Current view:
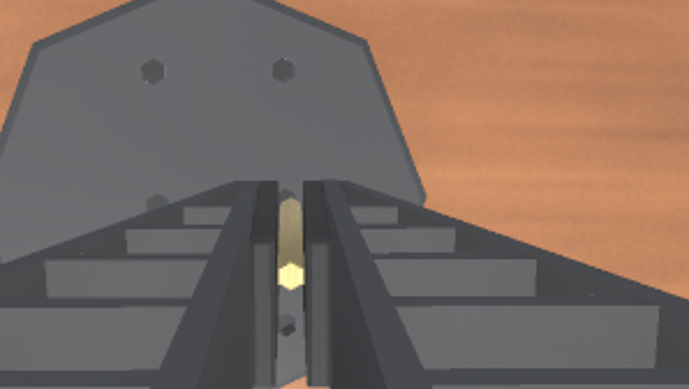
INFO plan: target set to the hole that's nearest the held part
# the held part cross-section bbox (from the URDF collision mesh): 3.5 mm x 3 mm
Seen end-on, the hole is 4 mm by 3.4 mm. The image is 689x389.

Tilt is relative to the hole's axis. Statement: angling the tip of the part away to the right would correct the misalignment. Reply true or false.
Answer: false
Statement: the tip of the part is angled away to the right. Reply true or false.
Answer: true
